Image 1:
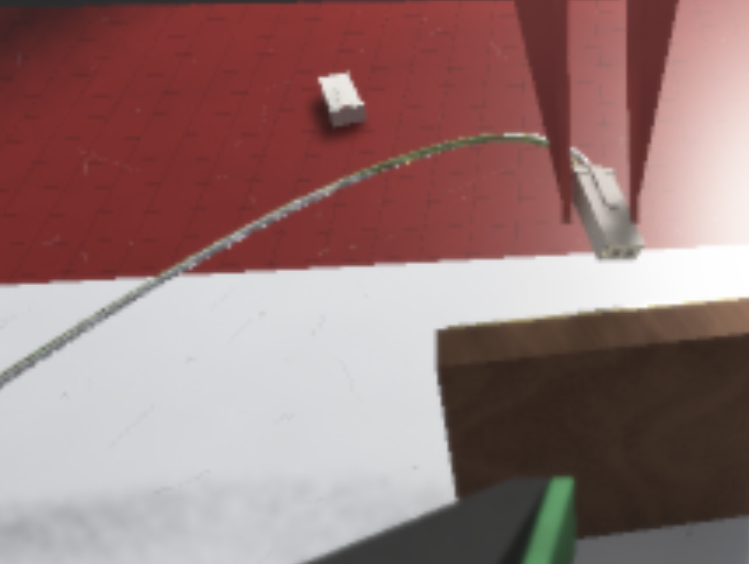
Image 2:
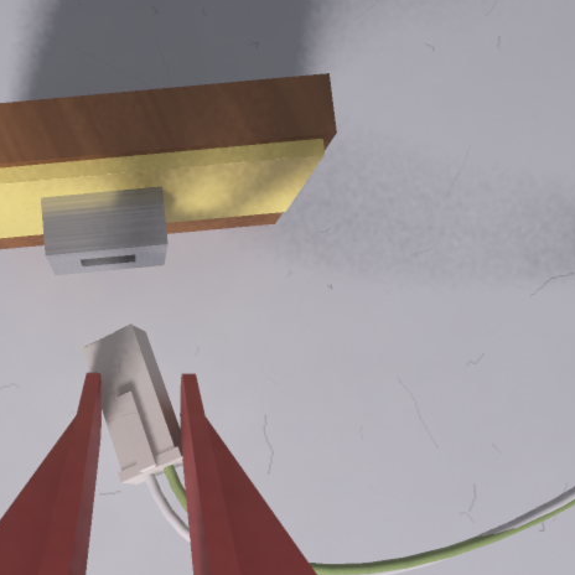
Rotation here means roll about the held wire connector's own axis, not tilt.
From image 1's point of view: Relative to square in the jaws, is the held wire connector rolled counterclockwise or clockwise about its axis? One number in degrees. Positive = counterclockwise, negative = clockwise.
-26
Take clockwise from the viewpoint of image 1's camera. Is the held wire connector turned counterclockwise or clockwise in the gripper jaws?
Clockwise
